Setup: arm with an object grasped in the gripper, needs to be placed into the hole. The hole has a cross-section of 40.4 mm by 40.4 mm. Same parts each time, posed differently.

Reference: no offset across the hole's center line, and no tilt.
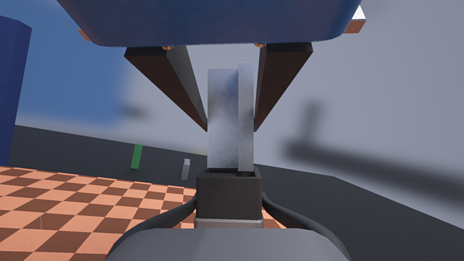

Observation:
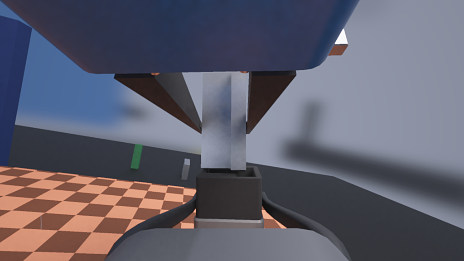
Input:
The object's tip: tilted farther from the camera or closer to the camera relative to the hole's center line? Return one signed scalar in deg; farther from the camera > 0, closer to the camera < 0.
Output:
-4.7
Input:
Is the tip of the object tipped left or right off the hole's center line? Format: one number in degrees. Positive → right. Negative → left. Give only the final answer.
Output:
-0.4
